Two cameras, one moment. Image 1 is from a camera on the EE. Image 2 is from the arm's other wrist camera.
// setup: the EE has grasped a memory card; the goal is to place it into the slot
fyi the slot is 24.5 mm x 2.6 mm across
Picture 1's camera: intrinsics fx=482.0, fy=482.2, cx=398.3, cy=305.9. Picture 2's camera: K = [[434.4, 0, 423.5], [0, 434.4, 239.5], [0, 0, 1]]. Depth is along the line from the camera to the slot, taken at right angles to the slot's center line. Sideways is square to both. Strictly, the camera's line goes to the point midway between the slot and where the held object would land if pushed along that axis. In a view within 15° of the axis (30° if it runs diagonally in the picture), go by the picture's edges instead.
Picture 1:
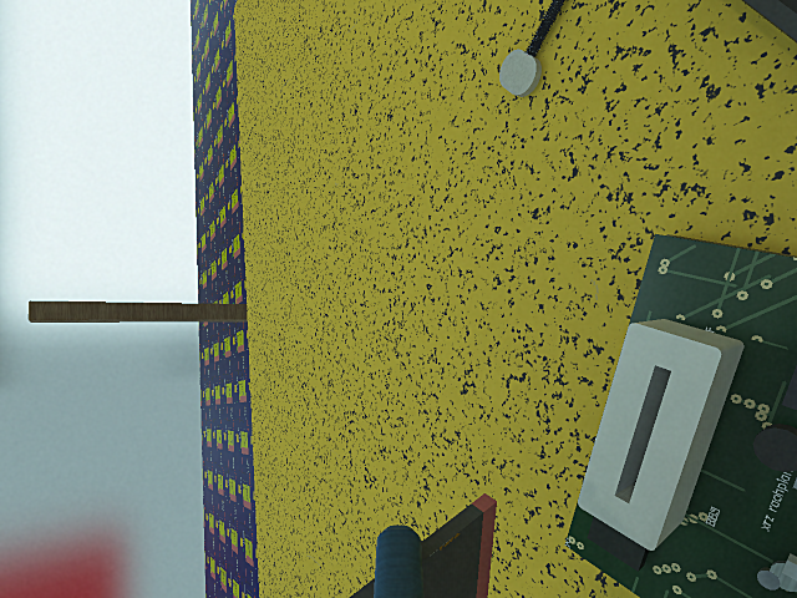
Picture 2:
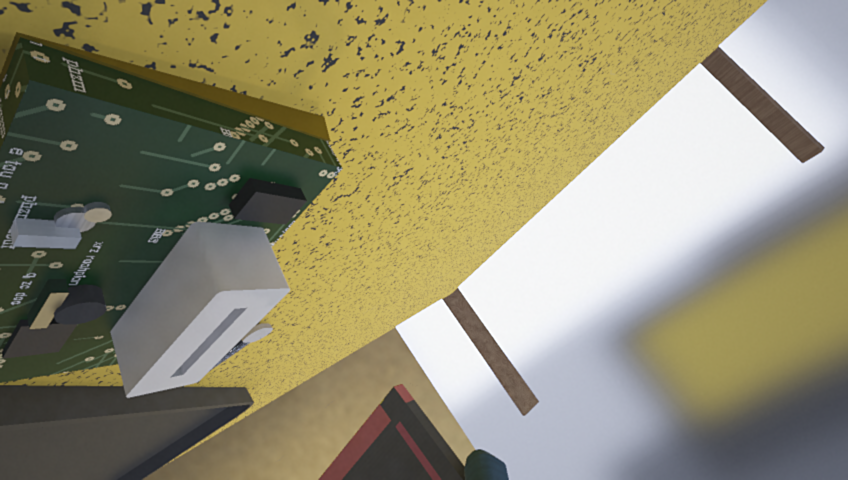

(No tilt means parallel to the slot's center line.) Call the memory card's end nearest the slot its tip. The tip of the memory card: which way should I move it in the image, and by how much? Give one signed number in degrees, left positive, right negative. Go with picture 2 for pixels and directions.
-8°

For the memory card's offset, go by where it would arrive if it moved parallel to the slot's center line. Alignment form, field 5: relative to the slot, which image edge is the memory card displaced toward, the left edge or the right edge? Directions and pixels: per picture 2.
Right edge

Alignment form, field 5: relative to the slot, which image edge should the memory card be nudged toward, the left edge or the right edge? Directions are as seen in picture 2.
Left edge

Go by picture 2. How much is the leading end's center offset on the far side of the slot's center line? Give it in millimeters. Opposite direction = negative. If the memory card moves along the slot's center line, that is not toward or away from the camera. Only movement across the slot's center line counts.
-9.2

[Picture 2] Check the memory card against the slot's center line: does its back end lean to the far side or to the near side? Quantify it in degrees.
Near side, 11°
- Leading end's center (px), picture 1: (485, 560)
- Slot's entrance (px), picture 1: (641, 436)
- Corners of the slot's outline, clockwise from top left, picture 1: (655, 365), (671, 371), (629, 503), (614, 495)
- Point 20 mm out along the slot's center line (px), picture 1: (585, 467)
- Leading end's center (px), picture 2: (356, 435)
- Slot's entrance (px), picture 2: (206, 344)
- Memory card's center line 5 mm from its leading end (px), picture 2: (374, 462)
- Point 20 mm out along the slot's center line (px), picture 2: (242, 450)
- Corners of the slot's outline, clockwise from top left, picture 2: (234, 308), (247, 307), (183, 375), (169, 377)
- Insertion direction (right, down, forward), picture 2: [-0.48, -0.79, 0.37]
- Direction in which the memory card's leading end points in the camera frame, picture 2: [-0.62, -0.64, 0.46]
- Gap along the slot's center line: 27.4 mm
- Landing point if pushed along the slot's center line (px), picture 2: (292, 289)
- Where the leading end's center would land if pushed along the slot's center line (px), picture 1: (575, 502)
